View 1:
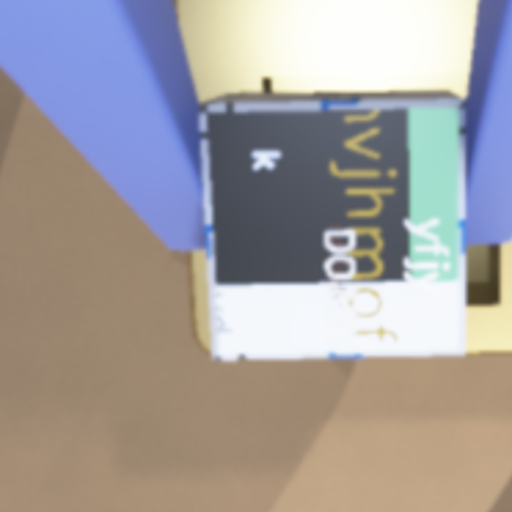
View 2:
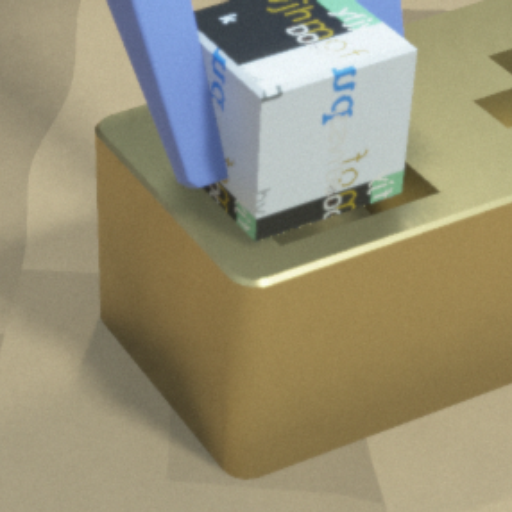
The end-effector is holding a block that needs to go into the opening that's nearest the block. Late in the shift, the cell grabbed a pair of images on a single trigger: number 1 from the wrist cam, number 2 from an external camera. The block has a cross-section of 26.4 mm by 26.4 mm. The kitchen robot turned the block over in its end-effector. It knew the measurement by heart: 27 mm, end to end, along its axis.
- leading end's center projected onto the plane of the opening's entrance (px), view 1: x=341, y=197
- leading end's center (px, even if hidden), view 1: x=341, y=198
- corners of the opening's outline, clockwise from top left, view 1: x=261, y=77, x=502, y=72, x=500, y=305, x=271, y=310
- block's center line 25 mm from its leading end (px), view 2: x=292, y=42
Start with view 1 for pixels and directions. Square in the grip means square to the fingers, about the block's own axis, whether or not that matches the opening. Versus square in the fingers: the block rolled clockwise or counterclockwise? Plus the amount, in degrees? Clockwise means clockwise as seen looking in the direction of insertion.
0°
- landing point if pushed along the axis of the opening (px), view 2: x=284, y=182
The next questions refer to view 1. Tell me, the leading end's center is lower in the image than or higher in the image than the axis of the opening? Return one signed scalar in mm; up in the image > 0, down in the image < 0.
-0.4
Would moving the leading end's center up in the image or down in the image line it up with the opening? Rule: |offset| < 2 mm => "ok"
ok
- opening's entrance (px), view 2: x=312, y=172
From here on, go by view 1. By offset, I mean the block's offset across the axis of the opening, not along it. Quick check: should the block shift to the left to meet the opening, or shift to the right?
It should shift to the right.
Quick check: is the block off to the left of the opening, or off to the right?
It's off to the left.
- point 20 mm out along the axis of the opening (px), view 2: x=319, y=65
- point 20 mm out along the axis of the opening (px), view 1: x=387, y=218
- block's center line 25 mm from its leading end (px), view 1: x=336, y=230
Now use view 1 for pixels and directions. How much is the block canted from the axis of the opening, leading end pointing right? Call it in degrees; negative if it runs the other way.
0
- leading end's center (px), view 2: x=284, y=179
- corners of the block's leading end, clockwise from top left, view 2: x=179, y=162, x=310, y=121, x=393, y=195, x=256, y=241
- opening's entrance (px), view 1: x=384, y=194
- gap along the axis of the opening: 0.7 mm
